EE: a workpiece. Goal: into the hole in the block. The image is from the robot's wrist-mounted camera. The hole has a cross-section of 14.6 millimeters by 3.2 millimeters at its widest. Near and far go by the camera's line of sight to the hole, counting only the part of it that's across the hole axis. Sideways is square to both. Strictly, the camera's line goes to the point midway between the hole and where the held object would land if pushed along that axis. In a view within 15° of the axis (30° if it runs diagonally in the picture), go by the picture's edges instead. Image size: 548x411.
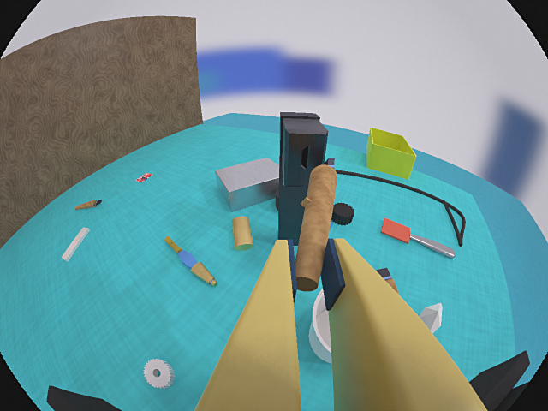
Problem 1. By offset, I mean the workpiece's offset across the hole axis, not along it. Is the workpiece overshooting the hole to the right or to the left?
right
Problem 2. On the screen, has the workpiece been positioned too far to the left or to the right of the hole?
It has been positioned too far to the right.
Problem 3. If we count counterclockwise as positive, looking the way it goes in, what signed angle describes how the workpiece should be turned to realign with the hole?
31°
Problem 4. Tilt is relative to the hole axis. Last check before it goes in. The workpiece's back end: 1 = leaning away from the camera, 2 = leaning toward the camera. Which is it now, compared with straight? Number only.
2
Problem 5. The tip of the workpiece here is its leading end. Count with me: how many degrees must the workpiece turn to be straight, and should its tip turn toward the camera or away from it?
8 degrees, toward the camera.
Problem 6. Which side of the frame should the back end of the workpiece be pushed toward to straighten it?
Right
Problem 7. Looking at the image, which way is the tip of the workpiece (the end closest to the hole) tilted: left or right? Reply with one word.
right
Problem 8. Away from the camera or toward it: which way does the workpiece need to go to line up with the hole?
toward
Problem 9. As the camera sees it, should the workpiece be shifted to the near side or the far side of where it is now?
the near side
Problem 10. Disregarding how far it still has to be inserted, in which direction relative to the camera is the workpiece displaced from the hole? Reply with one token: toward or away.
away
